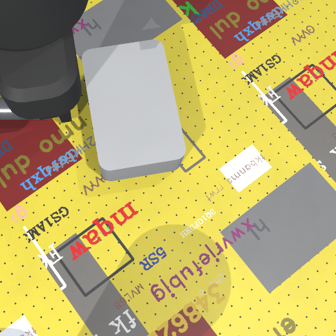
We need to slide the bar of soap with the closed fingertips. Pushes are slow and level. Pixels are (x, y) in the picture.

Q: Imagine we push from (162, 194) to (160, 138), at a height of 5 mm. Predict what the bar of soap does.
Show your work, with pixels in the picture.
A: In the picture, it goes mostly up.
The center of mass is at (132, 110). Projected to the push's height, it's at (132, 115).
The push's line passes right of the center of mass.
Pushing up, right of the center of mass, turns it counterclockwise.
Answer: It slides, and turns counterclockwise by about 10° (seen from above).
